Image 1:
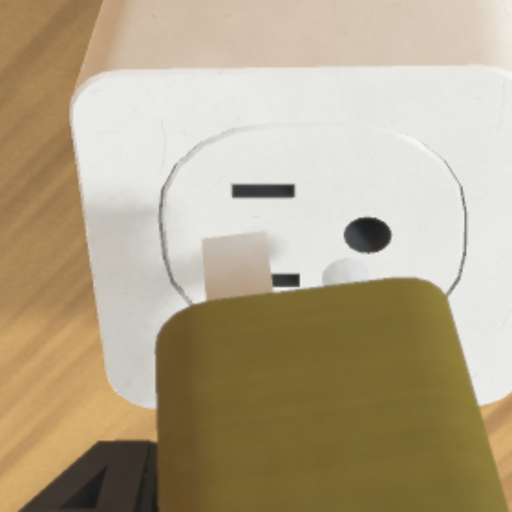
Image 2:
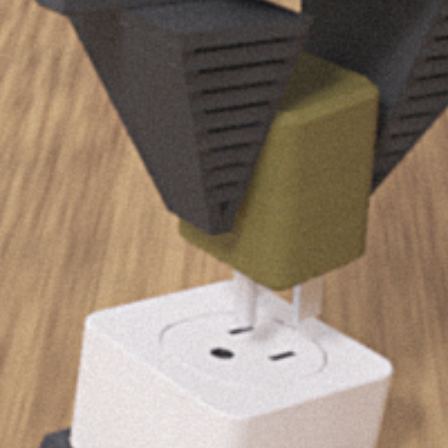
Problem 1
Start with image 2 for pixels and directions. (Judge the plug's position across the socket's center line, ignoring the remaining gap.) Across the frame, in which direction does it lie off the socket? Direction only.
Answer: right
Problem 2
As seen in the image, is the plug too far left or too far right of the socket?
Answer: Too far right
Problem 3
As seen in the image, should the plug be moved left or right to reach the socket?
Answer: Left
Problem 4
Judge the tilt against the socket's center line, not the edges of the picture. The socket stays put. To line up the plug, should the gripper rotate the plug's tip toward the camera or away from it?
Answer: Rotate the tip 7° toward the camera.
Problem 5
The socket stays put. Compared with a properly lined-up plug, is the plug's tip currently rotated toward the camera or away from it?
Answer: The tip is rotated 7° away from the camera.
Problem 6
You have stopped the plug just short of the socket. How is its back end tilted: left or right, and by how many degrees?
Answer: Left, 6°
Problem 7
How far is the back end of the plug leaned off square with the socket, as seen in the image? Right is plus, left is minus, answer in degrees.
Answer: -6°
